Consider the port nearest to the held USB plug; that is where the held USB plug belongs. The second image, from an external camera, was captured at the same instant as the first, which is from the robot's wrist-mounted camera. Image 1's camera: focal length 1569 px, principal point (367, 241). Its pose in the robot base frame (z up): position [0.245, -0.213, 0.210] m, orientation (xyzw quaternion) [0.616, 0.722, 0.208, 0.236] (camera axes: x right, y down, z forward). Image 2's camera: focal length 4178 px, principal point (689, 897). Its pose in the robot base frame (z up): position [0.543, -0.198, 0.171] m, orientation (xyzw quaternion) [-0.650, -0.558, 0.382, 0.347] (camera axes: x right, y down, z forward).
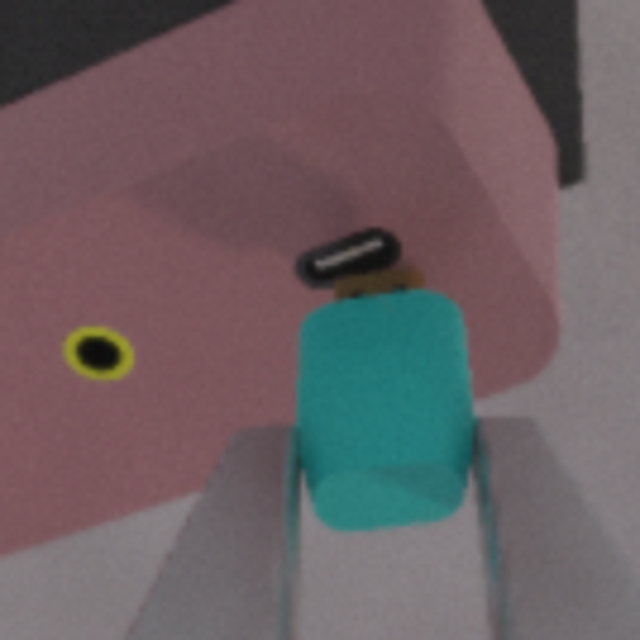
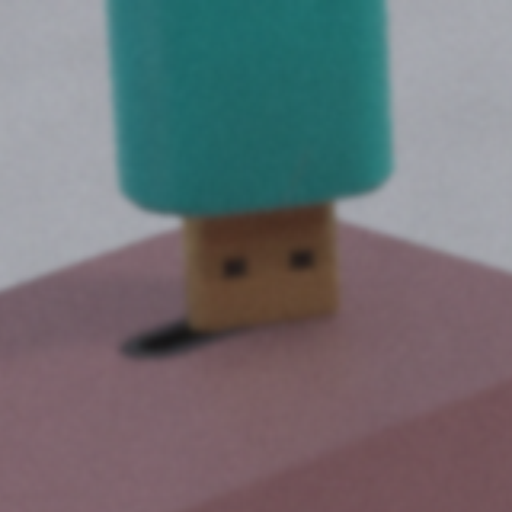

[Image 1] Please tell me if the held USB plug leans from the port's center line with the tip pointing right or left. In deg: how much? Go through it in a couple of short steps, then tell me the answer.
Tip at (379, 281)
20 mm back along its center line: (385, 429)
If it were straight, that would be at (359, 432)
The difference has a component of 25.0 px right
At about 12.43 px/mm, that's 25.0 / 12.43 = 2.0 mm
Its rear end leans asin(2.0 / 20) = 6° that way, so its tip points left
Final answer: Left, 6 degrees
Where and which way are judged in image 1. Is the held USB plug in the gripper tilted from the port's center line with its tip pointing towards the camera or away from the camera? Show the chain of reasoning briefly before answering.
Tip at (379, 281)
20 mm back along its center line: (385, 429)
If it were straight, that would be at (359, 432)
The difference has a component of 5.6 px towards the camera
At about 9.01 px/mm, that's 5.6 / 9.01 = 0.6 mm
Its rear end leans asin(0.6 / 20) = 2° that way, so its tip points away from the camera
Final answer: Away
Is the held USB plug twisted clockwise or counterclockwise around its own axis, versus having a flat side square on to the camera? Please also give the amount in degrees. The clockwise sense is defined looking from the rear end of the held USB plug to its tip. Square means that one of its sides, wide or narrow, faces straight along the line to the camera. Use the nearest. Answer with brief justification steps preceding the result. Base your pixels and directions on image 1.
Across its tip, its midline runs from (335, 287) to (424, 274)
Square to the camera, that would run from (334, 283) to (424, 279)
So it's rolled about 7° counterclockwise
Final answer: Counterclockwise, 7 degrees
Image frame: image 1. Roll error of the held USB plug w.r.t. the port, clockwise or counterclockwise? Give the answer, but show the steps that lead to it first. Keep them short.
Across its tip, its midline runs from (335, 287) to (424, 274)
Matched to the port, that would run from (339, 298) to (419, 263)
So it's rolled about 19° clockwise
Final answer: Clockwise
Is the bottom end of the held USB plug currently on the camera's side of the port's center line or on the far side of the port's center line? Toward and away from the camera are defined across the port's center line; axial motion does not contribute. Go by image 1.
Far side
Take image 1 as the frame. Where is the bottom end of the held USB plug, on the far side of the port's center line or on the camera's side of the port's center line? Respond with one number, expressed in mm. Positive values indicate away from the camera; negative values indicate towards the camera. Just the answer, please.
1.6
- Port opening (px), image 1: (347, 259)
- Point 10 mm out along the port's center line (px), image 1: (336, 329)
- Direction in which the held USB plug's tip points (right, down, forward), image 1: [-0.02, -0.58, 0.82]
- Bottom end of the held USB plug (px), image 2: (265, 318)
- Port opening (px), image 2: (207, 327)
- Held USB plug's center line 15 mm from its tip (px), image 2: (248, 36)
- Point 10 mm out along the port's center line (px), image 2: (176, 145)
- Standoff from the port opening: 0.6 mm
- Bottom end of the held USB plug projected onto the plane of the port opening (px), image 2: (266, 328)
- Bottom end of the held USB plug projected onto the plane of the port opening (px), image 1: (379, 277)
